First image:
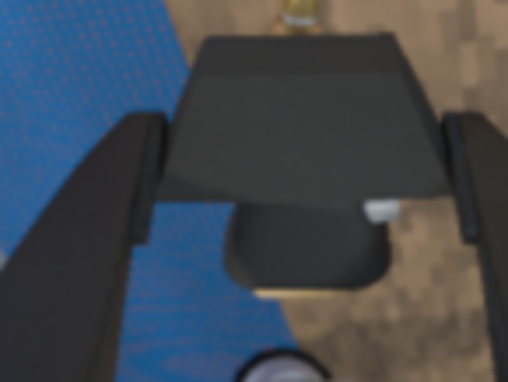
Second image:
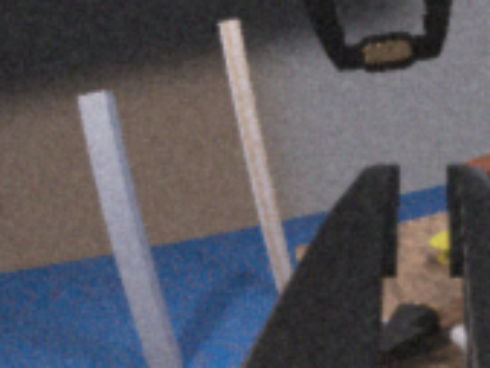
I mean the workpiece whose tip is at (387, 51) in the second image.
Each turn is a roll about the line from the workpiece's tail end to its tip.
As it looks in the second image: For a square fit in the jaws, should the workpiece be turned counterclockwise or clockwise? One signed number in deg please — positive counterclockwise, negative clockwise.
0.0
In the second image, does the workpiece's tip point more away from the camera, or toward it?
toward
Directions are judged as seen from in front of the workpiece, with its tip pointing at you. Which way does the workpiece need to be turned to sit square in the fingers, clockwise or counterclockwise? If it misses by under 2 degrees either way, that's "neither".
neither
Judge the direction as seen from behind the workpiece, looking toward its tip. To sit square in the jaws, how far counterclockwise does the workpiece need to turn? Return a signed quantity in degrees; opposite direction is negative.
0.0
